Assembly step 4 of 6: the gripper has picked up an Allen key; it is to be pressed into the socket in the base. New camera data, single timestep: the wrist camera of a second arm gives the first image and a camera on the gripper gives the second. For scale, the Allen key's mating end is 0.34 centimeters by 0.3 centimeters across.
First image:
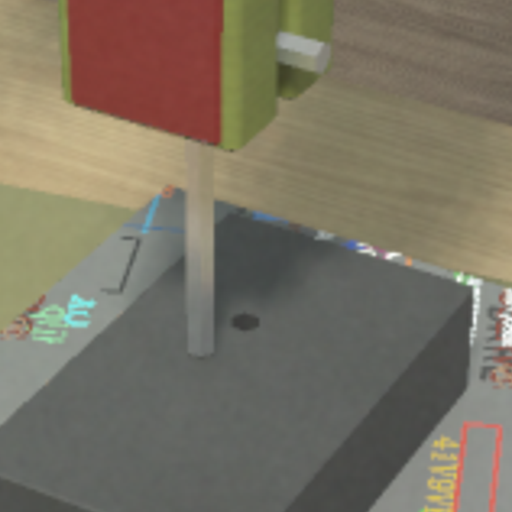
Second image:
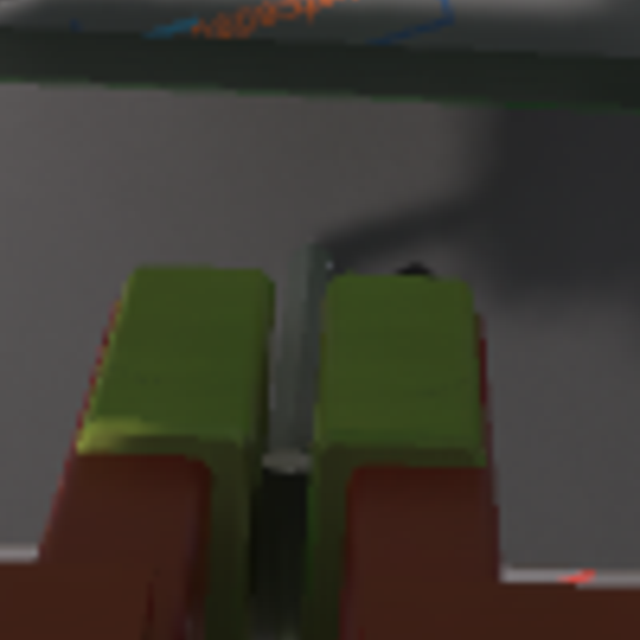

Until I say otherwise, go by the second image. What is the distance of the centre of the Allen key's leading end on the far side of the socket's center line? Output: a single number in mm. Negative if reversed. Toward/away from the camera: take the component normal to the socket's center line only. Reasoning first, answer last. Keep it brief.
The second image: tip at (310, 264), socket at (414, 287)
The first image: tip at (200, 349), socket at (245, 322)
Let g be the gap along the axis, d the offset away from the second image's camera, and s the offset to the right in the second image
s ≈ -7.6 mm
In the second image it looks -1.7 mm out along the axis: 0.31 g + 0.95 d + 0.05 s = -1.7
In the first image it looks -3.2 mm out along the axis: 0.82 g - 0.28 d + 0.5 s = -3.2
Solving: g = 0.2 mm, d = -1.5 mm
Answer: -1.5

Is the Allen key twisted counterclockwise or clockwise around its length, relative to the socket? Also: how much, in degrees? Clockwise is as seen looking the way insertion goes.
Hard to tell from this view: probably between 7 degrees clockwise and 25 degrees counterclockwise. I'd look again from closer, or from another side.

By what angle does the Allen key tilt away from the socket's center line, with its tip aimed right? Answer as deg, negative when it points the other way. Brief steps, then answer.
Tip at (310, 264)
30 mm back along its center line: (294, 421)
If it were straight, that would be at (294, 421)
The difference has a component of 0.0 px right
At about 16.2 px/mm, that's 0.0 / 16.2 = 0.0 mm
Its back end leans asin(0.0 / 30) = 0° that way
Answer: 0
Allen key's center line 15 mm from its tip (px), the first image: (200, 237)
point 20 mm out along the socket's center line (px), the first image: (246, 172)
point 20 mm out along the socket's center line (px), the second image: (415, 389)
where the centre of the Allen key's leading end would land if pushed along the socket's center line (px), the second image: (310, 262)
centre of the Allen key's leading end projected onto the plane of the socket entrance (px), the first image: (200, 352)

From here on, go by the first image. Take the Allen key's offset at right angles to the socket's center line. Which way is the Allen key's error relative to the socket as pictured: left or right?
Left

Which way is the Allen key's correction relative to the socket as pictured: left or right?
Right
